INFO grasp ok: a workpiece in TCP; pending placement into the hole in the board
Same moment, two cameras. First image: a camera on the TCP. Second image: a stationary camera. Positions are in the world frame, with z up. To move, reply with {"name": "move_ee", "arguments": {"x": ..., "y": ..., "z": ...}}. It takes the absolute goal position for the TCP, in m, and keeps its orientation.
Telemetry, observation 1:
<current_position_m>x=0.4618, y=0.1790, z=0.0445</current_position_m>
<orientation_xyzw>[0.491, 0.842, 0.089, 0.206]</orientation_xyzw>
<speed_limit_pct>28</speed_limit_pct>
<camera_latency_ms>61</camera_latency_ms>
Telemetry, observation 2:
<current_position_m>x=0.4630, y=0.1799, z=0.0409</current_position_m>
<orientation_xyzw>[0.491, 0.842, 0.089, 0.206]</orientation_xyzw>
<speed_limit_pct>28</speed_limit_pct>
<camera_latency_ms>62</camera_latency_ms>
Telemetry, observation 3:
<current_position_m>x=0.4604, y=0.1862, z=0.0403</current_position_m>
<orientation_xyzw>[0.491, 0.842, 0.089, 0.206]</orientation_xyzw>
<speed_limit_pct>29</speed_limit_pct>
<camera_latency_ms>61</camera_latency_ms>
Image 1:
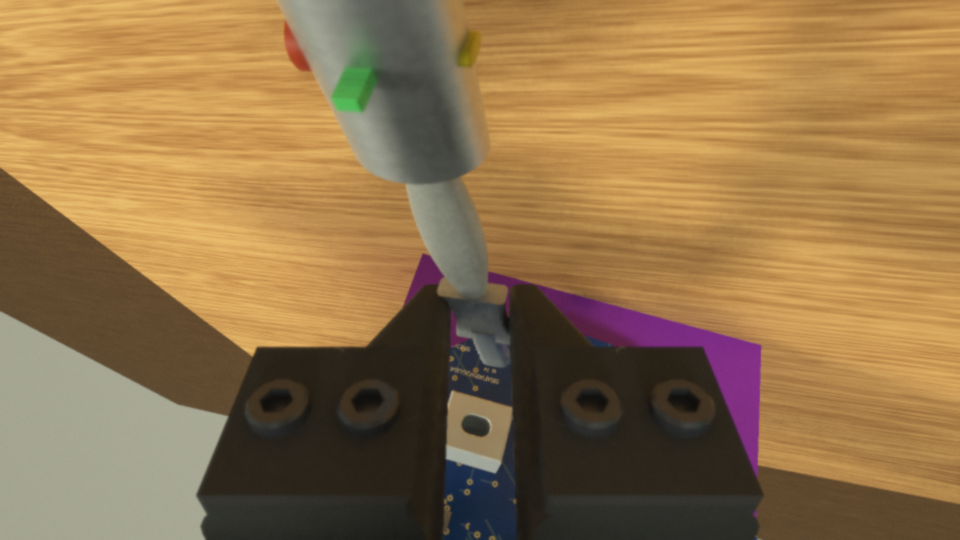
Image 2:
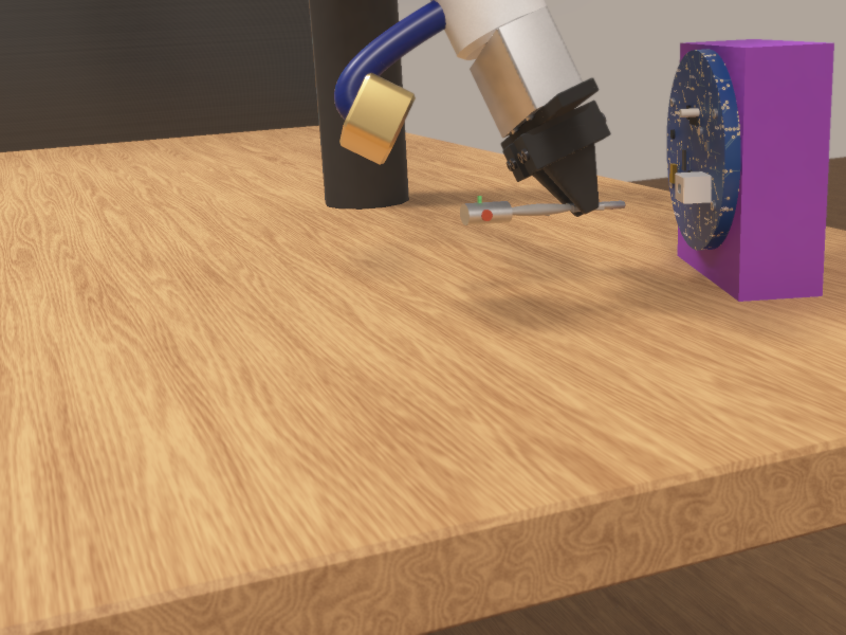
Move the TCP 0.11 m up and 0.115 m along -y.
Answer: {"name": "move_ee", "arguments": {"x": 0.4604, "y": 0.0712, "z": 0.1503}}
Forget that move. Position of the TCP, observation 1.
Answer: x=0.4618, y=0.1790, z=0.0445
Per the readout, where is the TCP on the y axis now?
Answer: 0.1862
